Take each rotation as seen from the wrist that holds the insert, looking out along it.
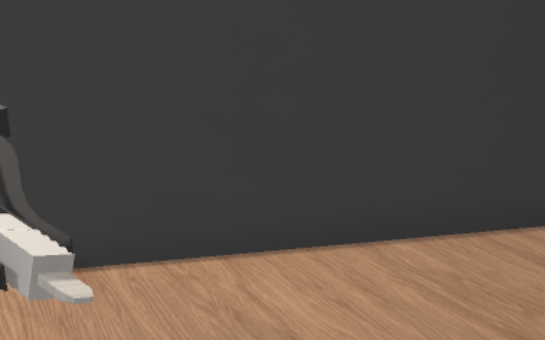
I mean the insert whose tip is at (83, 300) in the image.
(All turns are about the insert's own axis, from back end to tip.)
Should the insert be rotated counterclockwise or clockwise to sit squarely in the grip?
clockwise
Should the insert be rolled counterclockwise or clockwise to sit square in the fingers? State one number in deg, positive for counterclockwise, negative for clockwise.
-16
